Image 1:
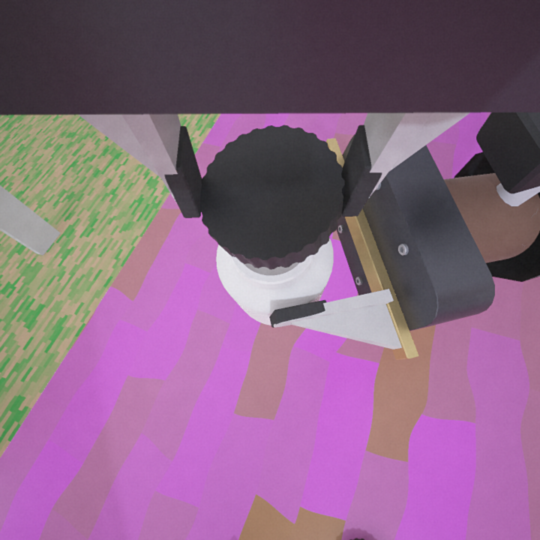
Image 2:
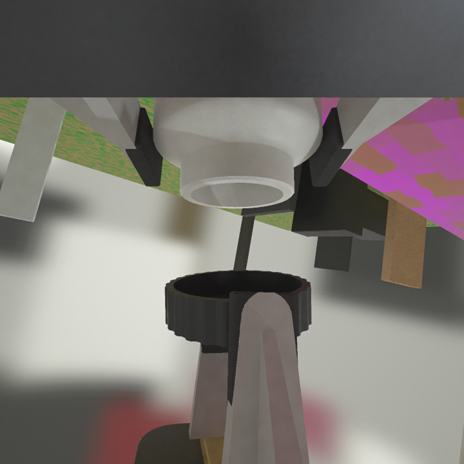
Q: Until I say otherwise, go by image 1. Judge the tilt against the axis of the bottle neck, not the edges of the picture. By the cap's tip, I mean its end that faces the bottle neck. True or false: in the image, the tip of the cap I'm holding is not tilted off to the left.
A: True

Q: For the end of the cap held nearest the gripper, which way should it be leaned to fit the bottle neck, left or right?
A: right

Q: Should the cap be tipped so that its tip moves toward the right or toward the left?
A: Its tip should move toward the left.

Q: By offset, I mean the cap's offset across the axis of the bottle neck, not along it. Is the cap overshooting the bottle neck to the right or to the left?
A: right

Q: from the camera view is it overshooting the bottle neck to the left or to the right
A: to the right

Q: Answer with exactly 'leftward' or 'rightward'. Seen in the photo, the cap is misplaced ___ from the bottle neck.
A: rightward

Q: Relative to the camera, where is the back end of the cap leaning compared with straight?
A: Toward the camera
